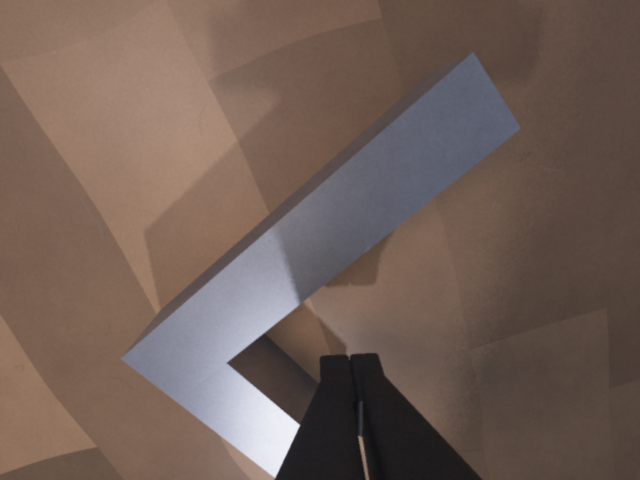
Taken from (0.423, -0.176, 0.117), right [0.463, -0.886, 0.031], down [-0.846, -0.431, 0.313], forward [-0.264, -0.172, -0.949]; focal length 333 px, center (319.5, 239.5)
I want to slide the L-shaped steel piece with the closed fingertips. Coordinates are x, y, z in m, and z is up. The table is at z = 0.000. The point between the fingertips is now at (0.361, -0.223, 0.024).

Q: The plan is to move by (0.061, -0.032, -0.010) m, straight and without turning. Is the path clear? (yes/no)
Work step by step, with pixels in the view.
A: Path of the gripper's tip: (349, 370) to (518, 249)
Height above the table: 0.024 m to 0.014 m
Nothing is in the way.
Answer: yes

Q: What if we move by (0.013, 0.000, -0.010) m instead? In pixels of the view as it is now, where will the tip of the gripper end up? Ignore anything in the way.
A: (363, 323)

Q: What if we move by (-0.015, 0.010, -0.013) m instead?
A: (303, 368)
